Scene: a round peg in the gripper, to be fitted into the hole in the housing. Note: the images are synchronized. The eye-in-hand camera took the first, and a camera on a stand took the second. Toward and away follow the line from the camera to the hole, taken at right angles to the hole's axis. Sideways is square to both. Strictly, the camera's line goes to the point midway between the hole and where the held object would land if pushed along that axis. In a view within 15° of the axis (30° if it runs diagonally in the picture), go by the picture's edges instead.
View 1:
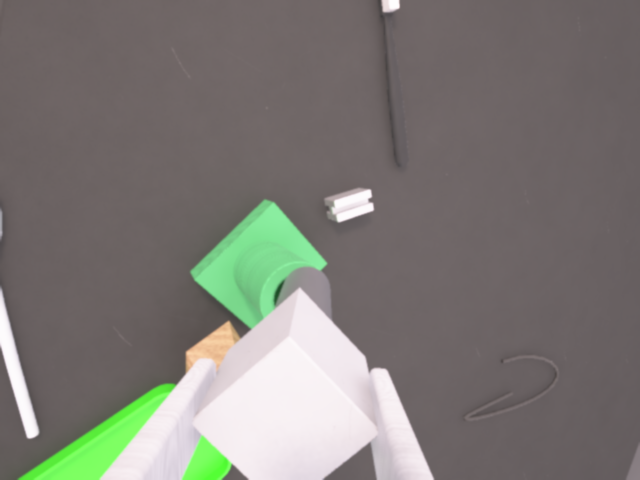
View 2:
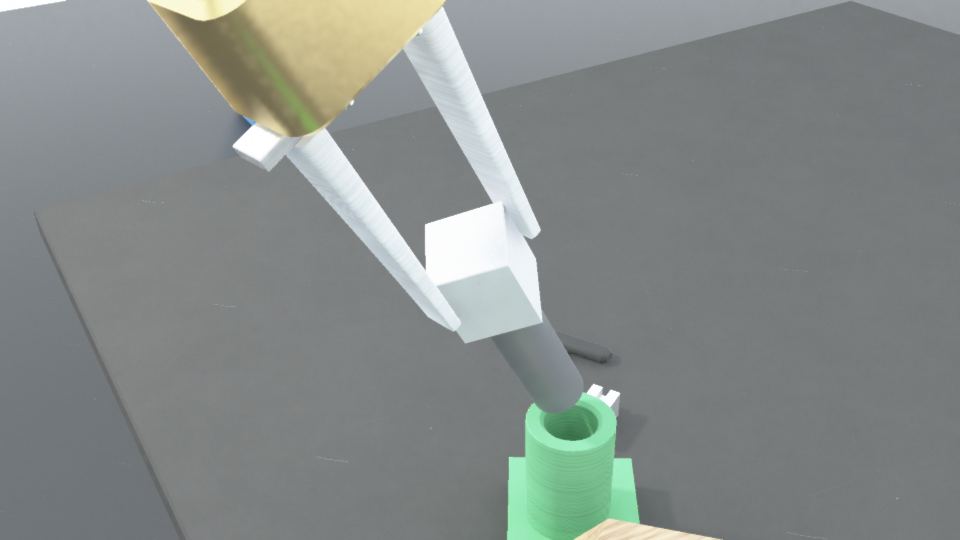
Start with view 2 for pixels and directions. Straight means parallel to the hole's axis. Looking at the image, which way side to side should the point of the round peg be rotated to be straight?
Left

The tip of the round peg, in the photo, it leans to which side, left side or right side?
right

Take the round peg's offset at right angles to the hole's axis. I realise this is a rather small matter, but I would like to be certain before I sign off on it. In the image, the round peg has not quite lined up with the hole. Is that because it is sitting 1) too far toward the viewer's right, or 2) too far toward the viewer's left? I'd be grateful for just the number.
2

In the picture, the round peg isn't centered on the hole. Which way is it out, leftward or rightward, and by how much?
Leftward, 7.2 mm

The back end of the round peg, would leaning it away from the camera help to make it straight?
Yes

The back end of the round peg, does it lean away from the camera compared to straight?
No

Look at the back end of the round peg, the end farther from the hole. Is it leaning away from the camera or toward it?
Toward it

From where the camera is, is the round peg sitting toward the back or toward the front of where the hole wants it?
back
